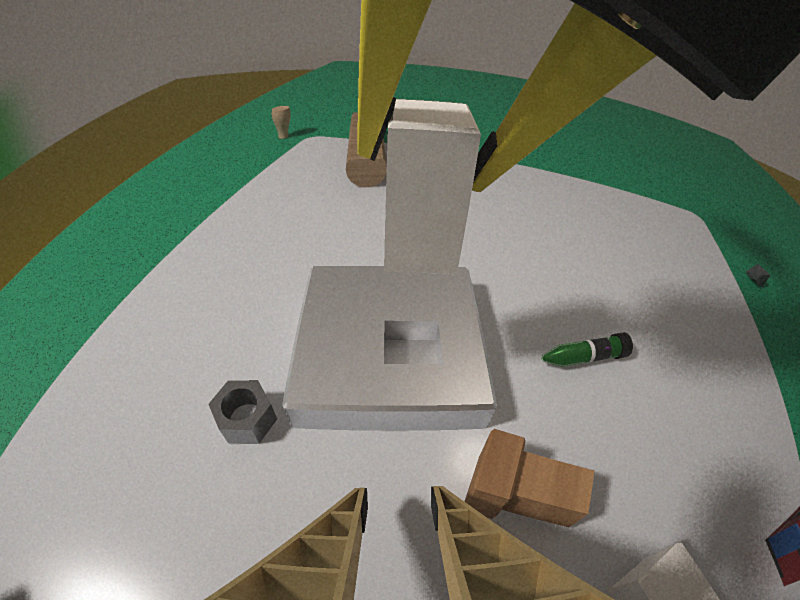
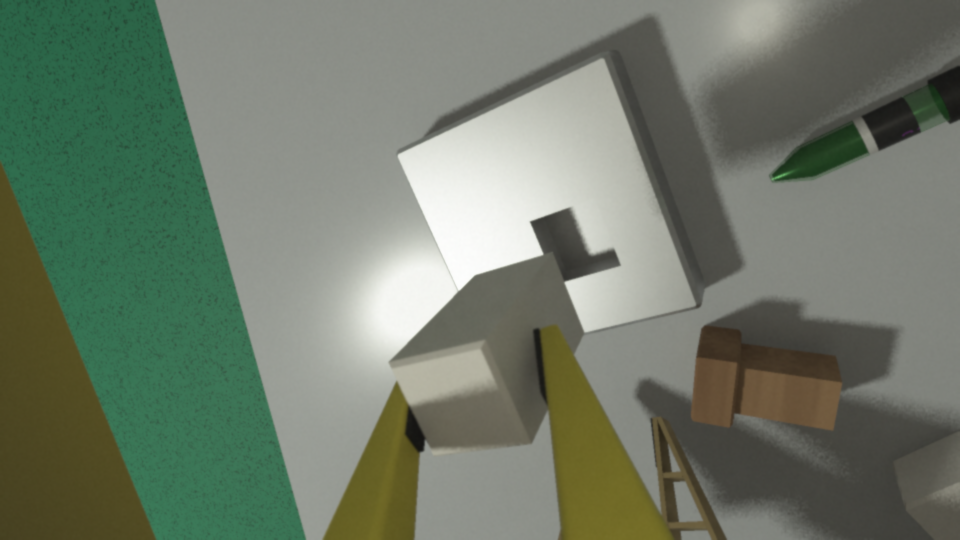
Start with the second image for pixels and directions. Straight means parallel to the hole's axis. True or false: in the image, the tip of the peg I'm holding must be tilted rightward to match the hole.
True

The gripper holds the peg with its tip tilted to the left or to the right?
The tip is tilted to the left.

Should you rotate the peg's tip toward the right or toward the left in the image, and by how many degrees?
Toward the right, 2°

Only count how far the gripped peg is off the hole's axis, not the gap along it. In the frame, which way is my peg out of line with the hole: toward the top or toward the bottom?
bottom

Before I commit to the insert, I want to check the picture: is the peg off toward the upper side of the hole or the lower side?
It's off toward the lower side in the picture.

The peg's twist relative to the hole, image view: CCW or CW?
CW
